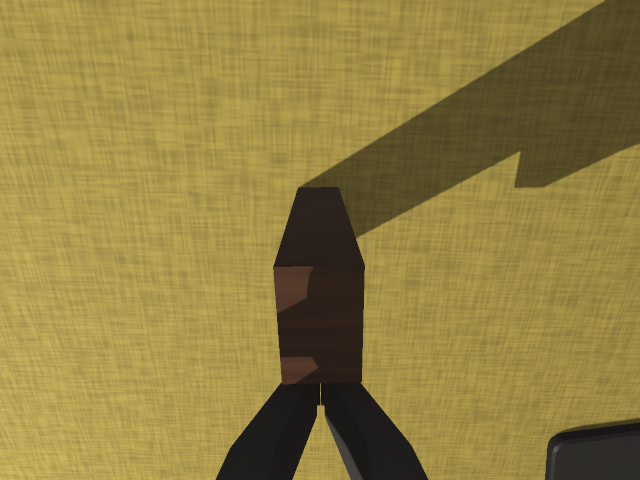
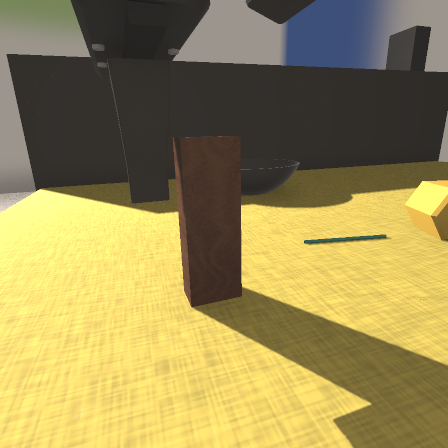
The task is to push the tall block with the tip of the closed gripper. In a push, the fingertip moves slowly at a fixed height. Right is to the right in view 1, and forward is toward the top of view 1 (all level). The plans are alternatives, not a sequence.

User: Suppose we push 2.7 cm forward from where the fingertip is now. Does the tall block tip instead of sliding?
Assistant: Yes.

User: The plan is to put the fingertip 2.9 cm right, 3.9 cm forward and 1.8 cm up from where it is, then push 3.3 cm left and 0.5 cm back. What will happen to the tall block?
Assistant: It starts to tip over.

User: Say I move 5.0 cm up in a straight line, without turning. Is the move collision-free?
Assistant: Yes.
